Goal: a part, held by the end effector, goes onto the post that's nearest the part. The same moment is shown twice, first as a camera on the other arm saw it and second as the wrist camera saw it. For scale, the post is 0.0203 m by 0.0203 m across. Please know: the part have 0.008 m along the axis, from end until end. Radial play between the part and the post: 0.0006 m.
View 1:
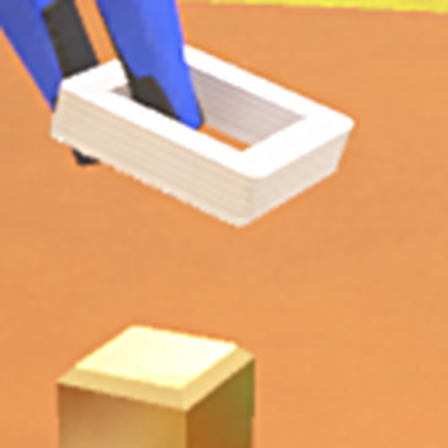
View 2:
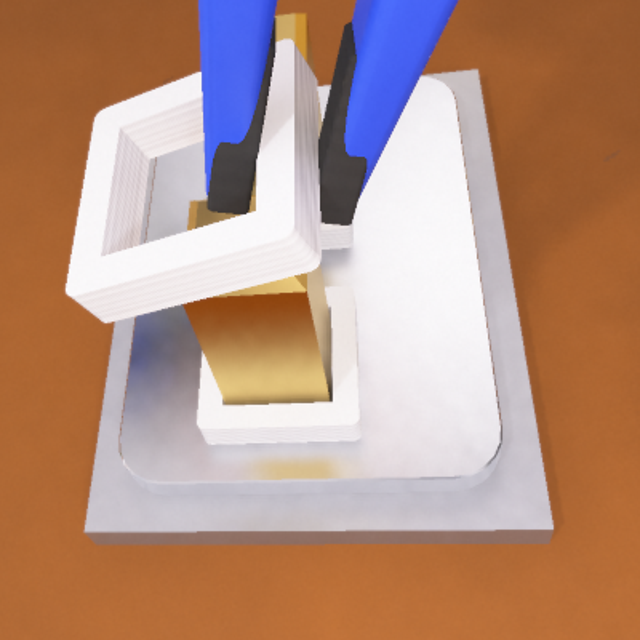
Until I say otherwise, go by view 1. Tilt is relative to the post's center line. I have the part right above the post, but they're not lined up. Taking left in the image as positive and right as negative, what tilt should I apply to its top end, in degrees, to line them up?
16°
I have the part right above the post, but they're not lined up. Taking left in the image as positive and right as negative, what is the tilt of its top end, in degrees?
-16°
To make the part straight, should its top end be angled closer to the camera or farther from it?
It should be angled farther from the camera.
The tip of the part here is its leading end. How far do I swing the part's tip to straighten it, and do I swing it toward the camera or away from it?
7°, toward the camera
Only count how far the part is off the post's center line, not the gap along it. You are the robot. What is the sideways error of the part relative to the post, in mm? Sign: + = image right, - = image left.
+5.6 mm
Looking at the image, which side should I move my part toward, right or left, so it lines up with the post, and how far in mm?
Left, 5.6 mm
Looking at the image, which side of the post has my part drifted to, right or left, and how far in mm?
Right, 5.6 mm
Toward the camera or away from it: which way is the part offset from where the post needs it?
Away
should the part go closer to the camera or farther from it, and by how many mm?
closer to the camera, 11.8 mm
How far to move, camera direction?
11.8 mm toward the camera.
